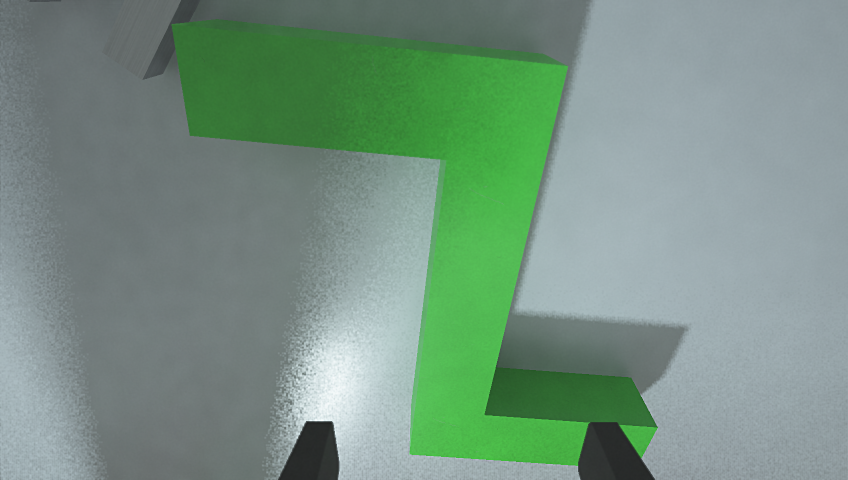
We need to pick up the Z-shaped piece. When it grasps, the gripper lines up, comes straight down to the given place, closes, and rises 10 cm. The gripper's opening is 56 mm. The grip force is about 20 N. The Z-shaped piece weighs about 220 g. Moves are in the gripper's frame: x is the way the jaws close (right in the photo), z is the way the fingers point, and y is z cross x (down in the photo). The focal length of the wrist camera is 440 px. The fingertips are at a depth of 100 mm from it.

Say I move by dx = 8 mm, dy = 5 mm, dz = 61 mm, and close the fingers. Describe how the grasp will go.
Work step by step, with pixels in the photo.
Open fingertips: (391, 299) and (548, 299)
Their height above the table: 24 mm
Way in: clear.
The fingers overlap it by 4 mm from their tips.
Width at the pads: 29 mm
Once gripped, the pads press on it about 5° from head-on.
Weight: about 220 g
Center of mass: (465, 286), 3 mm horizontally from the middle of where it's gripped
The pads can hold that.
Answer: It's held firmly, and lifts cleanly.

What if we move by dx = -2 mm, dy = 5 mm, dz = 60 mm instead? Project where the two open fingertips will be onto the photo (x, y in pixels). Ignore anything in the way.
(363, 299) and (522, 299)
